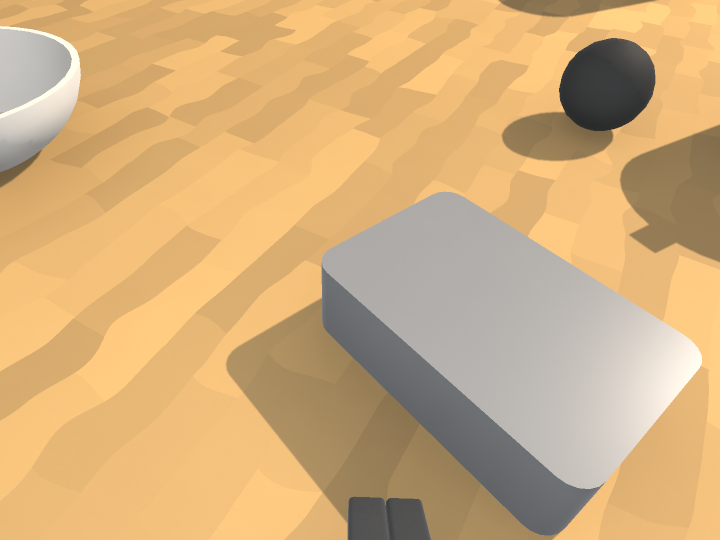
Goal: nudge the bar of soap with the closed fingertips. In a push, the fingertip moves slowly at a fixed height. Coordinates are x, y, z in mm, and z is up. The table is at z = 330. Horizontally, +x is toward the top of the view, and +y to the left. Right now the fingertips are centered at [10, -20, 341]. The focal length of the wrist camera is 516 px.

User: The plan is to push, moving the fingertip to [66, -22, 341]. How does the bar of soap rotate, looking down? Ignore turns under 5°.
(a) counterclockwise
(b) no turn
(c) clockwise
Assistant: c

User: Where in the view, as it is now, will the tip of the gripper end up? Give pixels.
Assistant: [384, 322]

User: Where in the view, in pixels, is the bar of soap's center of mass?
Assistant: [487, 333]

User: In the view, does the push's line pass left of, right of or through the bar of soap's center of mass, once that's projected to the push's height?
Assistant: Left of it

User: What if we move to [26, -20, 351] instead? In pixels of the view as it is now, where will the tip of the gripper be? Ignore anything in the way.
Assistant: [385, 427]

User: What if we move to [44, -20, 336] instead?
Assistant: [379, 393]

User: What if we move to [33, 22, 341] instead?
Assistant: [219, 418]
